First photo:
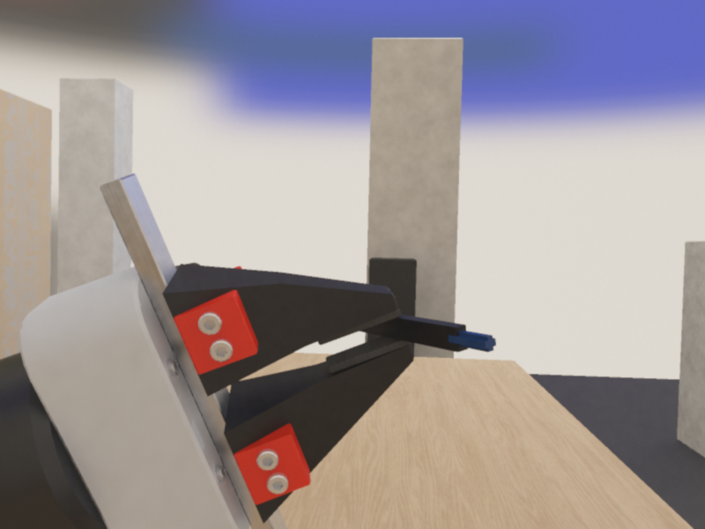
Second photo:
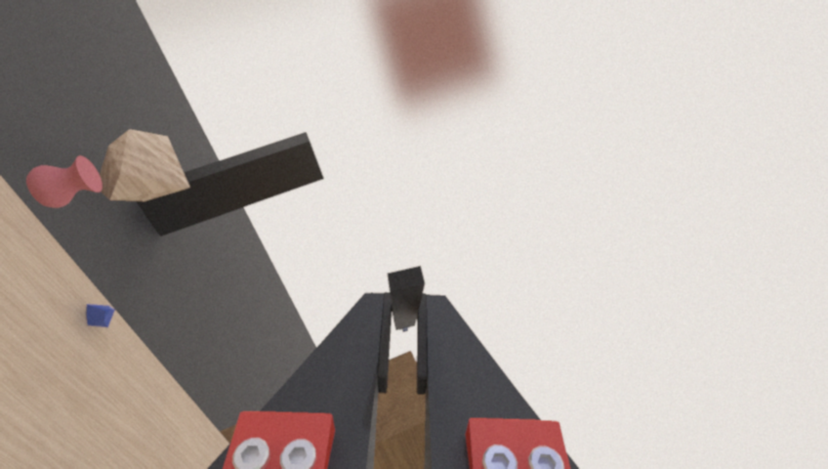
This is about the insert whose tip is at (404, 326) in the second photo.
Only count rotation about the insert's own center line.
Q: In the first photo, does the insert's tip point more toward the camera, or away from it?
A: toward
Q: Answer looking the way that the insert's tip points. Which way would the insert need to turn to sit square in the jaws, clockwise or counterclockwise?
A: clockwise
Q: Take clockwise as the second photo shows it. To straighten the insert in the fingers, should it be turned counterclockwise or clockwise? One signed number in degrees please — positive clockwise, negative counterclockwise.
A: 15
